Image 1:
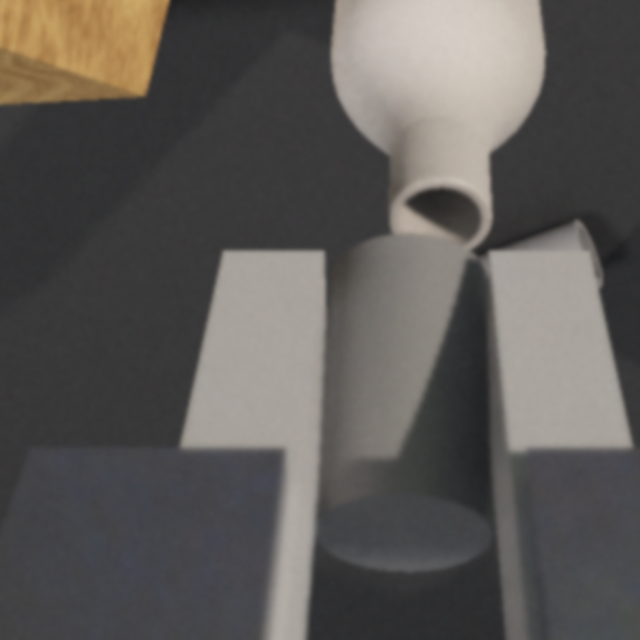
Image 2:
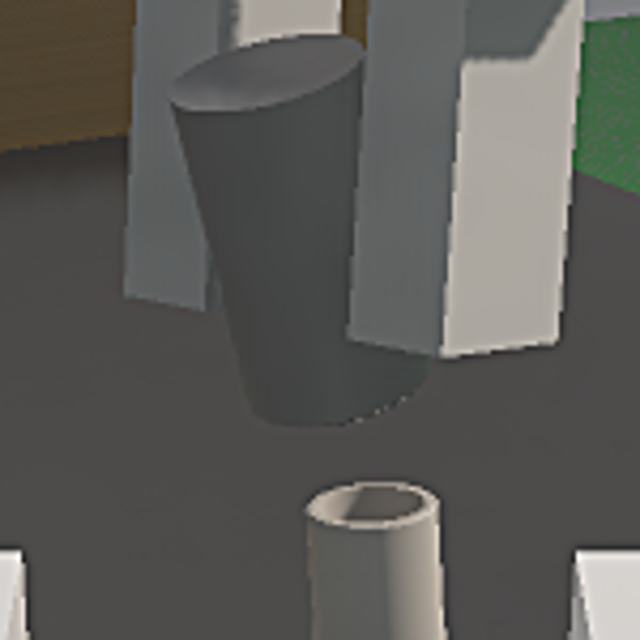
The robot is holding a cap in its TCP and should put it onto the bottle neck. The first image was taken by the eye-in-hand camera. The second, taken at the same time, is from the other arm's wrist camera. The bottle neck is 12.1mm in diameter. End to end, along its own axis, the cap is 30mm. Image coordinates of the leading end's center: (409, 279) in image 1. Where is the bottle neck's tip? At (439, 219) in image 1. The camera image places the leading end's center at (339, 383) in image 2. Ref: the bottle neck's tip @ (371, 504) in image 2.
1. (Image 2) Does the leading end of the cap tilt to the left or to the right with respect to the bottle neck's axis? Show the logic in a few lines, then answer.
Leading end at (339, 383)
30 mm back along its center line: (266, 76)
If it were straight, that would be at (318, 55)
The difference has a component of 52.5 px to the left
At about 11.53 px/mm, that's 52.5 / 11.53 = 4.6 mm
Its back end leans asin(4.6 / 30) = 9° that way, so its leading end points to the right
=> Right
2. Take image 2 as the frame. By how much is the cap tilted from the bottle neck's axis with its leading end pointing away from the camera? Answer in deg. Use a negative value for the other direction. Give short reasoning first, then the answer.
If it were straight, the cap would be seen about 73° from end-on
It's seen about 65° from end-on
Its back end leans 73 - 65 = 8° nearer to the camera, so its leading end points further from the camera
=> 8
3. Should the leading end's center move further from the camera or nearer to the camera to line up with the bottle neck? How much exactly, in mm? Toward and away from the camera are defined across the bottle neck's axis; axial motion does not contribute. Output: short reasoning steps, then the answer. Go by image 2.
Image 2: leading end at (339, 383), bottle neck at (371, 504)
Image 1: leading end at (409, 279), bottle neck at (439, 219)
Let g be the gap along the axis, d the offset away from image 2's camera, and s the offset to the right in image 2
s ≈ -2.2 mm
In image 2 it looks 11.2 mm out along the axis: 0.94 g + 0.34 d = 11.2
In image 1 it looks 6.5 mm out along the axis: 0.64 g - 0.58 d - 0.5 s = 6.5
Solving: g = 10.9 mm, d = 2.7 mm
=> Nearer, 2.7 mm
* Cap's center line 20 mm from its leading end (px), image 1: (405, 439)
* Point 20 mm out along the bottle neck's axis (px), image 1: (441, 341)
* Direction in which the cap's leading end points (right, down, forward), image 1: [0.02, -0.79, 0.61]
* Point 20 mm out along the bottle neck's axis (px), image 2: (358, 293)
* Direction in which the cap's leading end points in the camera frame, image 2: [0.22, 0.86, 0.47]
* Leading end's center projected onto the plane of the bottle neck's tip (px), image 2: (346, 496)
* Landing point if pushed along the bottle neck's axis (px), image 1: (410, 216)
